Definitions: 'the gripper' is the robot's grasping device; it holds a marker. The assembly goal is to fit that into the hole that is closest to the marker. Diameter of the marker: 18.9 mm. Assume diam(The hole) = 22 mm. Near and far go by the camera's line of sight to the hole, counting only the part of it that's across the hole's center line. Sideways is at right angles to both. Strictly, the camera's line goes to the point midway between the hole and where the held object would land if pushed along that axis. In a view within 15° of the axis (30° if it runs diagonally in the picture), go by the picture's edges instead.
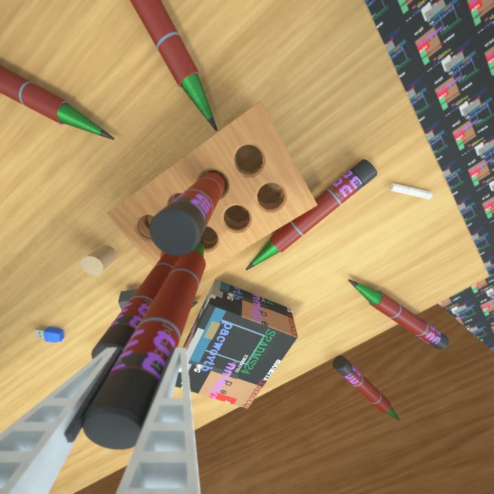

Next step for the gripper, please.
It's lined up and straight, so guide it straight in.
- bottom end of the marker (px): (202, 241)
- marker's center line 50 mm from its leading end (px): (188, 270)
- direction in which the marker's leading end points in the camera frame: [0.00, -0.39, 0.92]
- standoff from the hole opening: 5.4 mm
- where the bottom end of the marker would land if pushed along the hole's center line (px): (203, 239)
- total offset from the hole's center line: 1.0 mm
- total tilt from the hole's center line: 0 degrees
